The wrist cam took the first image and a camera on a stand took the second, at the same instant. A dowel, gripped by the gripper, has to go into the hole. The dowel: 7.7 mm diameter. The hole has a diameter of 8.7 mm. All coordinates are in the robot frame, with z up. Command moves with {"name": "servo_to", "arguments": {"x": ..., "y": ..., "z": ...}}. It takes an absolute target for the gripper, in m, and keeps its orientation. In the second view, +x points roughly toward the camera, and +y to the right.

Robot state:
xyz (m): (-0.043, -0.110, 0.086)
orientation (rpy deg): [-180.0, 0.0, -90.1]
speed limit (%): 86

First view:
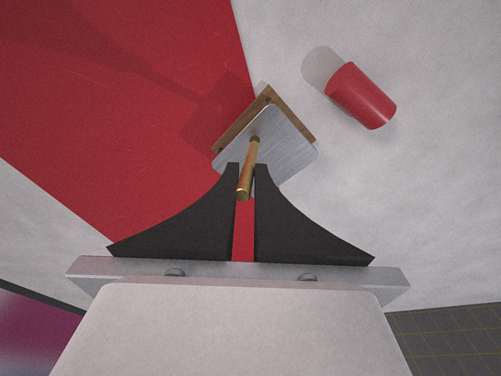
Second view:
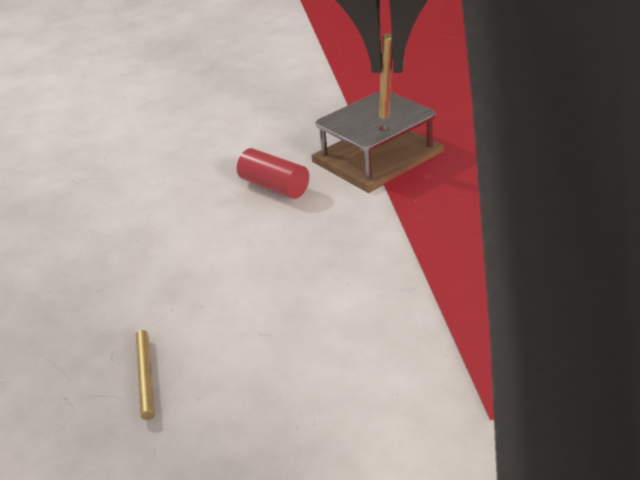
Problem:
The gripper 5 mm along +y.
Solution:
{"name": "servo_to", "arguments": {"x": -0.043, "y": -0.105, "z": 0.086}}

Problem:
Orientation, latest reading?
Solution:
[-180.0, 0.0, -90.1]
